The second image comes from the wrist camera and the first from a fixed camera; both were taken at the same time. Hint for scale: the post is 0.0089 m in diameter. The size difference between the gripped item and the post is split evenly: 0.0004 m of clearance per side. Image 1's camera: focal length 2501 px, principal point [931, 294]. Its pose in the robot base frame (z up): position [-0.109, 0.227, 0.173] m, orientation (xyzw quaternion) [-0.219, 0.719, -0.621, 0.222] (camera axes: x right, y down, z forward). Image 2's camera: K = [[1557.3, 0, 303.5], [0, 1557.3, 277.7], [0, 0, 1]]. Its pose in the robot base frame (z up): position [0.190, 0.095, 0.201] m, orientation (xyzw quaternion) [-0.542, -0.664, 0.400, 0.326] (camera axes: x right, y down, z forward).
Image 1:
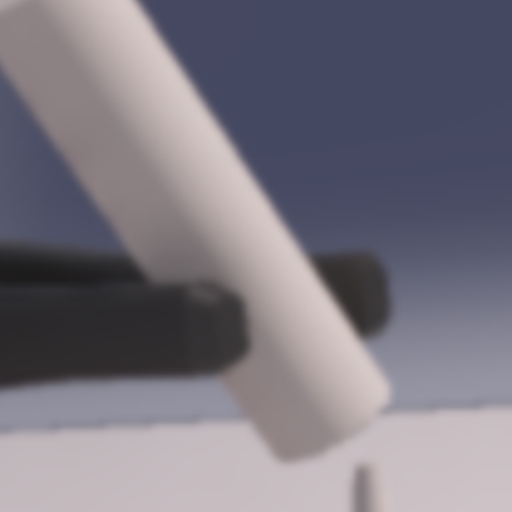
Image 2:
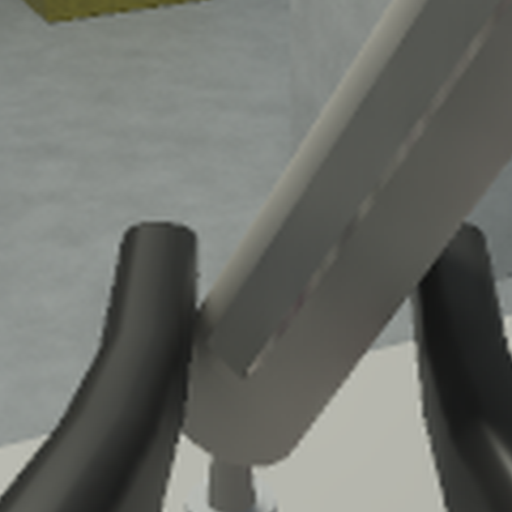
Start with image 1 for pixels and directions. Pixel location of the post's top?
[367, 463]

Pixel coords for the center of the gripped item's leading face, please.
[332, 422]

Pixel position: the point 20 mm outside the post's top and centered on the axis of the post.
[351, 263]

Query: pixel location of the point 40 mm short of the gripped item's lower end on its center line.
[105, 87]

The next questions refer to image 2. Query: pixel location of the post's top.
[229, 421]

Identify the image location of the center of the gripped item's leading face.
[228, 406]

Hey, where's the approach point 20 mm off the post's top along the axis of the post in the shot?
[224, 213]

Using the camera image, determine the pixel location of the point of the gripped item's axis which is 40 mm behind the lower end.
[479, 41]

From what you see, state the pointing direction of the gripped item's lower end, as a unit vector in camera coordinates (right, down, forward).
[-0.45, 0.67, 0.59]

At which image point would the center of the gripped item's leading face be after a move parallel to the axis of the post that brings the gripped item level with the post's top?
[229, 446]

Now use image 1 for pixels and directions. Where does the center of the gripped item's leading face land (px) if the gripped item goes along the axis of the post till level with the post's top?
[335, 462]

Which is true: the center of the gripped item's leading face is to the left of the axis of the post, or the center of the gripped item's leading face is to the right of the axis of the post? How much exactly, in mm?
left, 3.1 mm

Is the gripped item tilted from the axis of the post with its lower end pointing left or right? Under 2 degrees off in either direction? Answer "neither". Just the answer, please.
right

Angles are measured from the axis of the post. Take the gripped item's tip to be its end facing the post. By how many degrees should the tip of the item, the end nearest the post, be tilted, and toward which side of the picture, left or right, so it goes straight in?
26.3° to the left

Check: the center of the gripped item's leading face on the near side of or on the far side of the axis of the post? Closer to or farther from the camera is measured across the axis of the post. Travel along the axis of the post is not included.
far side

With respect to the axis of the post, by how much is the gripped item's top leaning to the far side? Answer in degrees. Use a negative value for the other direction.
-14.8
